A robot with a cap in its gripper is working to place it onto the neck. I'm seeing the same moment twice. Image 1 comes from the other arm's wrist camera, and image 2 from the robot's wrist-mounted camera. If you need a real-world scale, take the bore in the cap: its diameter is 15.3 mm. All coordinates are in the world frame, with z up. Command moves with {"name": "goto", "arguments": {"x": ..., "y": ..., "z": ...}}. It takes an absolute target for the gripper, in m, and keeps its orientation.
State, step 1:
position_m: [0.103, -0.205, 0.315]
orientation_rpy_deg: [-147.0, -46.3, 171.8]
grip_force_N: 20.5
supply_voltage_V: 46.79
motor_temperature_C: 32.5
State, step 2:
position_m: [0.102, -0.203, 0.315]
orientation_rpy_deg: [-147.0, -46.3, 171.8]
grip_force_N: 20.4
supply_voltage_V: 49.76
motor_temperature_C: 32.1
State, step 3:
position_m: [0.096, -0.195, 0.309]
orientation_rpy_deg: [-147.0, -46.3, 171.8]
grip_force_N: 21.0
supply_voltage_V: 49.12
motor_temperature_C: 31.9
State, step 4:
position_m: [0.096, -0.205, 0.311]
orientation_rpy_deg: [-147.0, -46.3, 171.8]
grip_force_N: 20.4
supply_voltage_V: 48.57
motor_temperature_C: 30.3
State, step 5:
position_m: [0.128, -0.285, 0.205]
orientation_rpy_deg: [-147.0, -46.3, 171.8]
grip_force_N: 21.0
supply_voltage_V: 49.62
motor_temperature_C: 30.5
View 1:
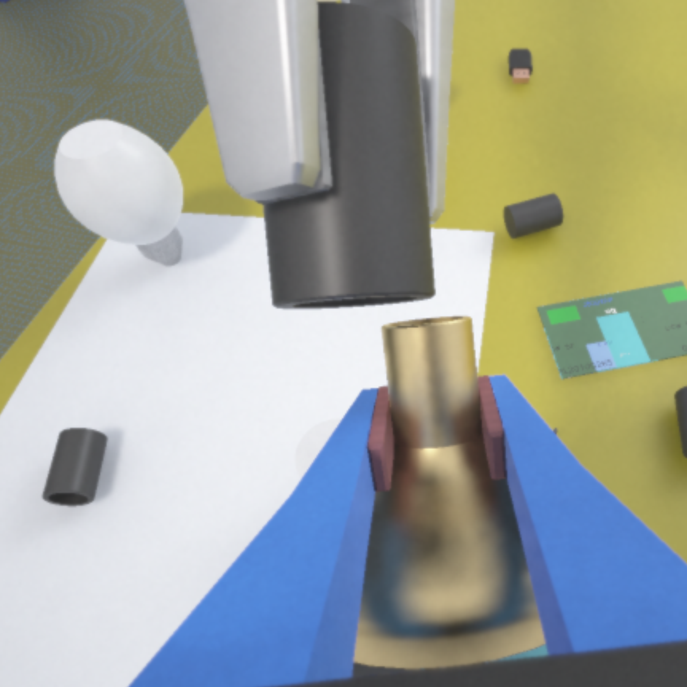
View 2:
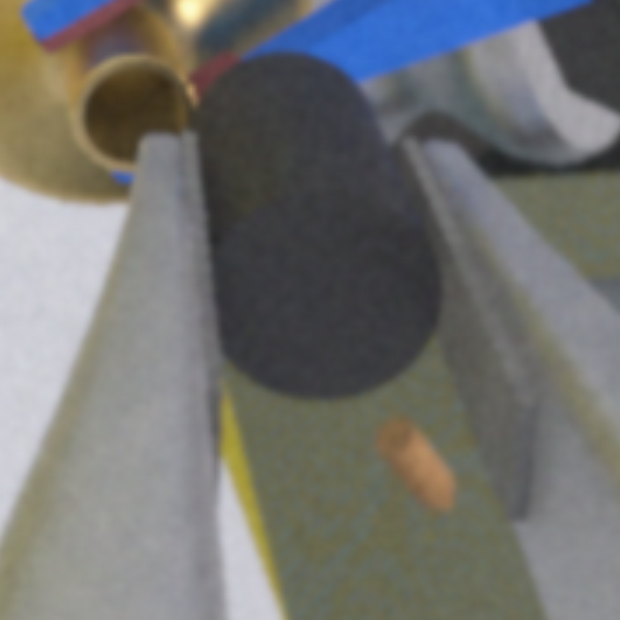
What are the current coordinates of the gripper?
[0.128, -0.285, 0.205]
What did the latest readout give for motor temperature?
30.5 C
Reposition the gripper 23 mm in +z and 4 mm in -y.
{"name": "goto", "arguments": {"x": 0.128, "y": -0.289, "z": 0.228}}
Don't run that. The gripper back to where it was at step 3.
{"name": "goto", "arguments": {"x": 0.096, "y": -0.195, "z": 0.309}}
